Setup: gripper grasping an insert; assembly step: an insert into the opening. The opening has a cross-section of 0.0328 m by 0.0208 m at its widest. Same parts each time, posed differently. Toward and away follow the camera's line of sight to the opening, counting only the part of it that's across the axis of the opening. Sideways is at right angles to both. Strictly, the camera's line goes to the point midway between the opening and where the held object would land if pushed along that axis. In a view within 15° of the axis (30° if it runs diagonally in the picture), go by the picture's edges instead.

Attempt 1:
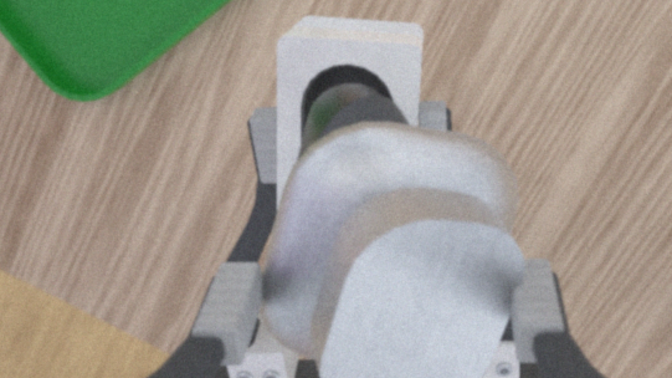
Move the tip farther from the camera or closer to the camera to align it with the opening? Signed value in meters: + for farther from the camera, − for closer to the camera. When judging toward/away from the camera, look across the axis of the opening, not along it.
0.0021

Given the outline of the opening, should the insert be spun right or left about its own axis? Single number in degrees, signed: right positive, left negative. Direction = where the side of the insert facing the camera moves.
-12

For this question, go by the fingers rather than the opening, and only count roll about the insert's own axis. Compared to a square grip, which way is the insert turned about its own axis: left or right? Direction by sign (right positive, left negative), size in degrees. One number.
19

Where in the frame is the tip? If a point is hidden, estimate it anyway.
(340,144)

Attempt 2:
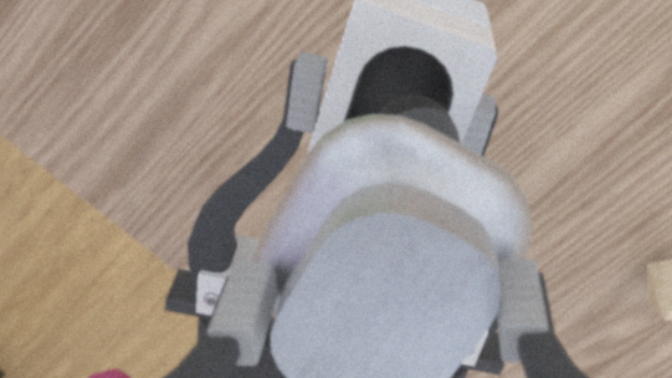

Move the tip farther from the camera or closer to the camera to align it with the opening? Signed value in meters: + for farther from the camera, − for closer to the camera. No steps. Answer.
-0.0051

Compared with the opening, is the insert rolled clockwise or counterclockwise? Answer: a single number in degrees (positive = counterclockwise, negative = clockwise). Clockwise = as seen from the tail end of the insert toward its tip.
-11

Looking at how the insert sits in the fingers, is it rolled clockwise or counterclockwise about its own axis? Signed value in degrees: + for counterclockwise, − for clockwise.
-31

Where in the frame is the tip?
(400,151)

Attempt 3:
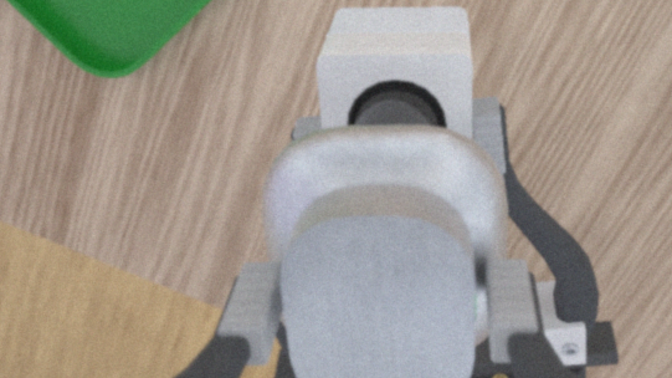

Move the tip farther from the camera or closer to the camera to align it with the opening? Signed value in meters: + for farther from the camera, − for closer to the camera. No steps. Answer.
0.0000

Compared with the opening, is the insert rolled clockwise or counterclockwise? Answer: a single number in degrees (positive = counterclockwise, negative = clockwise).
0

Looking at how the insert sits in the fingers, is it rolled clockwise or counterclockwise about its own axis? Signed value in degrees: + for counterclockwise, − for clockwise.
0

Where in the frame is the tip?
(397,151)

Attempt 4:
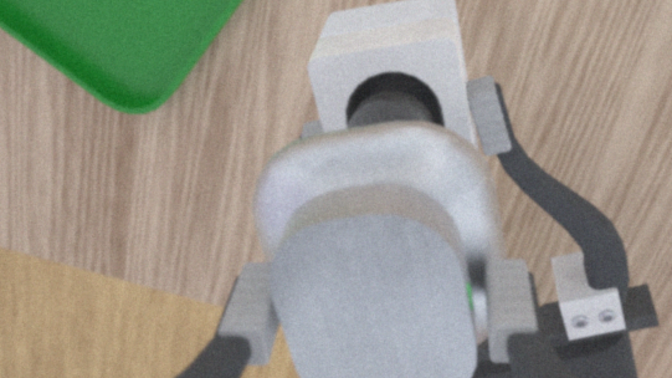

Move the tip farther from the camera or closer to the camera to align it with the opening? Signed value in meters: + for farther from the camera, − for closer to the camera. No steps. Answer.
0.0002

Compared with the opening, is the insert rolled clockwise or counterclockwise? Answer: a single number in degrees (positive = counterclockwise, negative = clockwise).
0

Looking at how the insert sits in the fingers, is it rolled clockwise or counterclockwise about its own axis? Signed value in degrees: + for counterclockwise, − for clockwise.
9

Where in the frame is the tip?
(398,151)

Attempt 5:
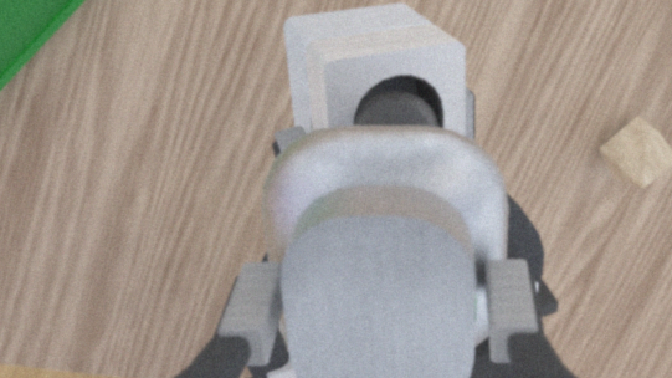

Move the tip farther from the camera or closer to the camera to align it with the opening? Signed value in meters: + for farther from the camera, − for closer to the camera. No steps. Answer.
0.0026

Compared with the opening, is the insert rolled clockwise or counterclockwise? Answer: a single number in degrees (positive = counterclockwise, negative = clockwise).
-1

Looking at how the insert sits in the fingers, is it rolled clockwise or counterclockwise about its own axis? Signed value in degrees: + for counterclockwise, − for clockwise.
-1

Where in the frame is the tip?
(398,151)

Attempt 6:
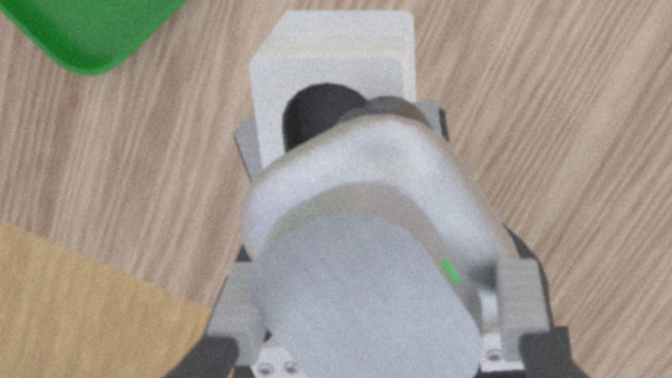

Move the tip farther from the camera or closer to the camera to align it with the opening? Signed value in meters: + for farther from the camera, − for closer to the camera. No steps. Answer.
0.0051

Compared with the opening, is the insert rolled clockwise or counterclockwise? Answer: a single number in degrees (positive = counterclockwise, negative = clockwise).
30

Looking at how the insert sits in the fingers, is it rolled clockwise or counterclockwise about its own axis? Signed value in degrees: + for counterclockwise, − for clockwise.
30

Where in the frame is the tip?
(404,153)

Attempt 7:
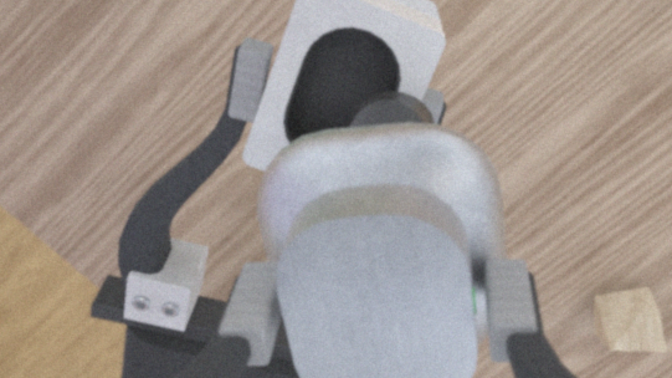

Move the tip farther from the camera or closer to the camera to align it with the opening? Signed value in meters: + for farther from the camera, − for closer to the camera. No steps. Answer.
-0.0089

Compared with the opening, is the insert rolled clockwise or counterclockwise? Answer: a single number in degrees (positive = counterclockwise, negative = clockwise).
29

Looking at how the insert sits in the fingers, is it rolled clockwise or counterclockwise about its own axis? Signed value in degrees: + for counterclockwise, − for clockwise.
5

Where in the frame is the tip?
(397,151)

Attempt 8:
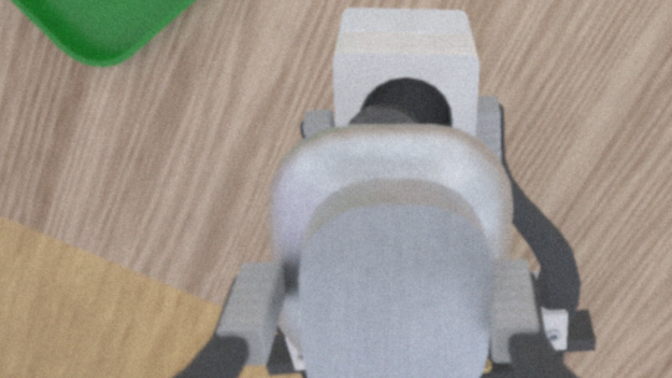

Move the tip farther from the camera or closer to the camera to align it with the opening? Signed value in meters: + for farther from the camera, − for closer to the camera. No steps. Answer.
0.0002

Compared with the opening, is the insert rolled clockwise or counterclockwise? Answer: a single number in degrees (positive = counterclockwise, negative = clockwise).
0

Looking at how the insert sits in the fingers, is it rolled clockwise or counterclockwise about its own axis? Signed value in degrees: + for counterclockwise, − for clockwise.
-3

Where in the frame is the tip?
(383,165)
